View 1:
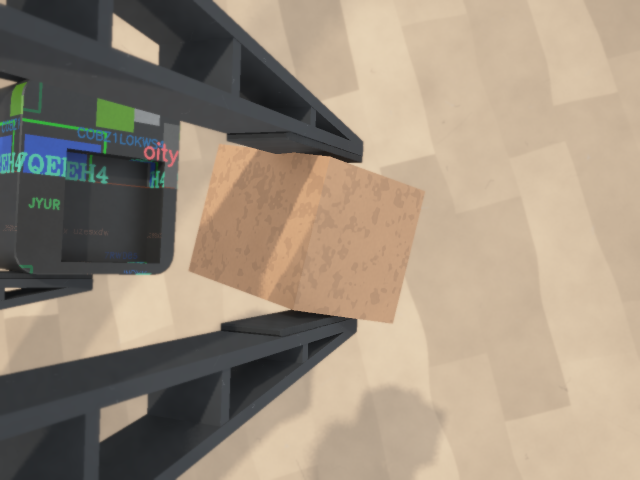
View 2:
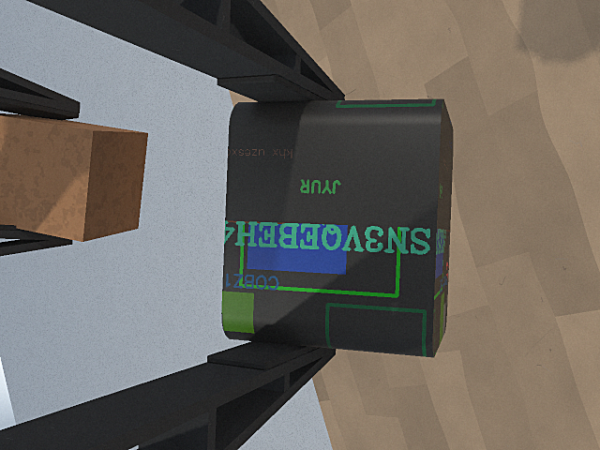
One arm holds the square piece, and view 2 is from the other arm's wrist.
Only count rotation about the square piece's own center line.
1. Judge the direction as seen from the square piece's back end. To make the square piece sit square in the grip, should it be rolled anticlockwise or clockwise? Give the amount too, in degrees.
9° anticlockwise
